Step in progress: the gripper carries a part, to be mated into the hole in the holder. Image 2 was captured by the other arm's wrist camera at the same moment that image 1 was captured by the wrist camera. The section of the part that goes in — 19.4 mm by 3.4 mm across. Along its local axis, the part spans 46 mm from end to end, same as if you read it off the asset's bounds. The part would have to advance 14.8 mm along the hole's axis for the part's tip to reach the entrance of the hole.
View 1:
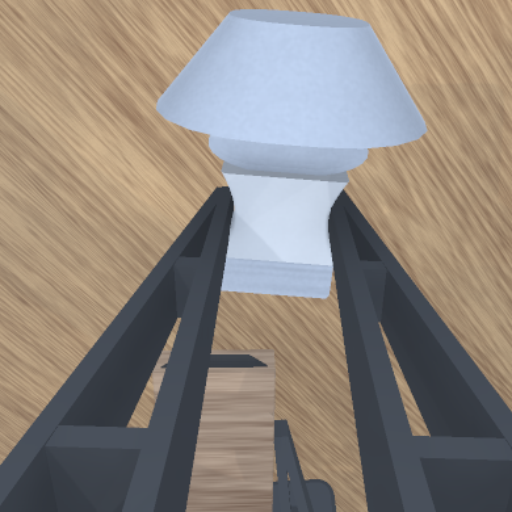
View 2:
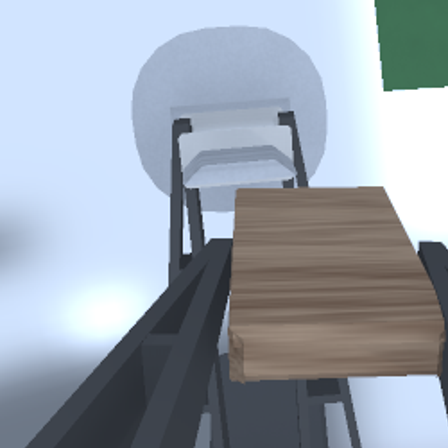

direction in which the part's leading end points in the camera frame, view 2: [0.13, 0.40, -0.91]
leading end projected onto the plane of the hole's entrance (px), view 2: (238, 201)
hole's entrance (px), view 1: (214, 361)
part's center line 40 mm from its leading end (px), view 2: (230, 115)
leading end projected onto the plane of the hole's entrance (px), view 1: (272, 356)
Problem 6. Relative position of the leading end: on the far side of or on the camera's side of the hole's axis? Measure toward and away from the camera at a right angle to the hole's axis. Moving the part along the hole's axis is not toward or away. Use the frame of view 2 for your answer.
camera's side
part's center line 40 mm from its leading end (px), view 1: (294, 61)
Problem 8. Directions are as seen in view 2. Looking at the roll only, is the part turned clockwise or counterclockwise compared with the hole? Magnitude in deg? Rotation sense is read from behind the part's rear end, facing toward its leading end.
clockwise, 3.3°
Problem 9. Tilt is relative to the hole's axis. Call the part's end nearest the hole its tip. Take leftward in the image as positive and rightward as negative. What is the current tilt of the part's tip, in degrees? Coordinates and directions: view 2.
-3.7°
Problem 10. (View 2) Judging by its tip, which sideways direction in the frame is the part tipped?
Right
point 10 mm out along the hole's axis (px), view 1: (213, 316)
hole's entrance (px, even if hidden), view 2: (310, 207)
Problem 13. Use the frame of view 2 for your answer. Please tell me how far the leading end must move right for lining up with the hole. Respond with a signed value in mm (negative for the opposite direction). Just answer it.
10.7
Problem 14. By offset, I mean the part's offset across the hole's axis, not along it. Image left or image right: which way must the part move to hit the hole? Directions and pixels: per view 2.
Image right
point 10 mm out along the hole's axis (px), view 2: (305, 186)
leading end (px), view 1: (273, 289)
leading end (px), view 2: (239, 171)
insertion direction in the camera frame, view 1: [-0.01, 0.92, 0.40]
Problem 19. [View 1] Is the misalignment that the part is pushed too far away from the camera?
Yes
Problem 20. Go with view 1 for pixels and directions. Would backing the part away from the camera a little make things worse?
Yes
